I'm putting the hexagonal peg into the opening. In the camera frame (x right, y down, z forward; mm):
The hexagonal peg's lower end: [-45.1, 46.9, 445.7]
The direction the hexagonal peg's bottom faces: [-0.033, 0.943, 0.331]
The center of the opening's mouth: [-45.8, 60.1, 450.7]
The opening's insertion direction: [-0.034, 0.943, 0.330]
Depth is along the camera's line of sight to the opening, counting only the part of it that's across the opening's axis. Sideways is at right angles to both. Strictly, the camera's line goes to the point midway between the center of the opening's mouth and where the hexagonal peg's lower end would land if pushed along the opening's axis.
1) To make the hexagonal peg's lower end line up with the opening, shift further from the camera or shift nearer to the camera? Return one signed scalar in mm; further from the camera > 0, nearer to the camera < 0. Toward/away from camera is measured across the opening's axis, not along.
0.3
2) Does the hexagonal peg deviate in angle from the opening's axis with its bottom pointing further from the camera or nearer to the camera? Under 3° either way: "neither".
neither
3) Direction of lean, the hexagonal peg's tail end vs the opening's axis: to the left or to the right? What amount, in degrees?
0°
